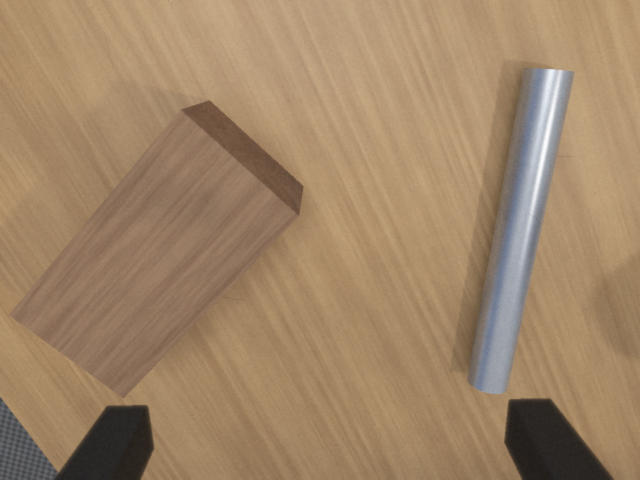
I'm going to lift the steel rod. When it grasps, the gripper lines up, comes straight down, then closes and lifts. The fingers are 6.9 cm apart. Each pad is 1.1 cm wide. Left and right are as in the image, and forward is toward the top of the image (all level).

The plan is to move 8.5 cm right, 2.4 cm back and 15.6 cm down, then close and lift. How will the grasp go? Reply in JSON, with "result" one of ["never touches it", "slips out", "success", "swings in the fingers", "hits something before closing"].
{"result": "success"}

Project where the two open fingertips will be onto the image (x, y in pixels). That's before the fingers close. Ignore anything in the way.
[427, 261] and [570, 258]
